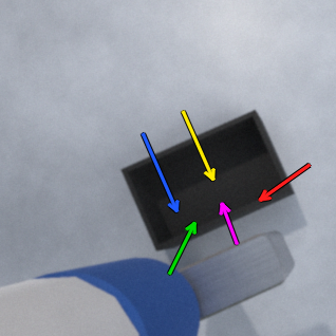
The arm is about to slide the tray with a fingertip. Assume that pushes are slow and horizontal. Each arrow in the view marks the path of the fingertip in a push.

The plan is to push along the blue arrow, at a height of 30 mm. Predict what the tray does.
It slides, and turns counterclockwise by about 35° (seen from above).
